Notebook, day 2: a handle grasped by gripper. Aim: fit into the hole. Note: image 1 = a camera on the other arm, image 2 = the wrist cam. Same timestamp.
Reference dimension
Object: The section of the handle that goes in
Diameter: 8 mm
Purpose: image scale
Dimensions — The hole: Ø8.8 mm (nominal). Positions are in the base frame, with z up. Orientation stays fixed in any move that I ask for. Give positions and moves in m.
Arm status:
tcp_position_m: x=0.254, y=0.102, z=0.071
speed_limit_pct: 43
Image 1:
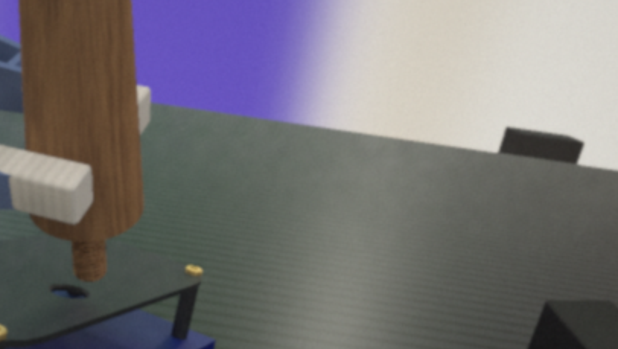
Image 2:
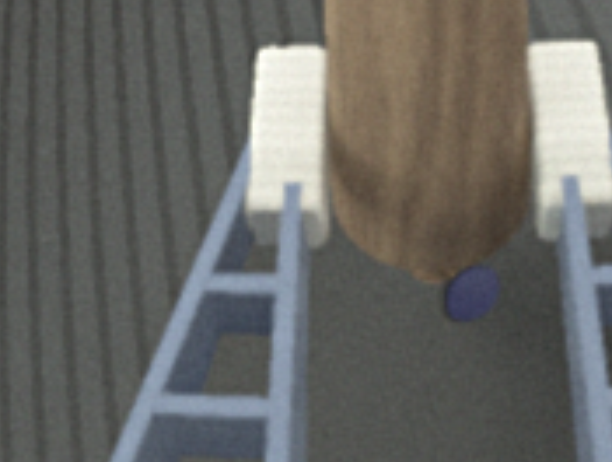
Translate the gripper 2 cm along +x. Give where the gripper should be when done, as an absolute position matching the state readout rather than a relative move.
x=0.274, y=0.102, z=0.071
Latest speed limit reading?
43%
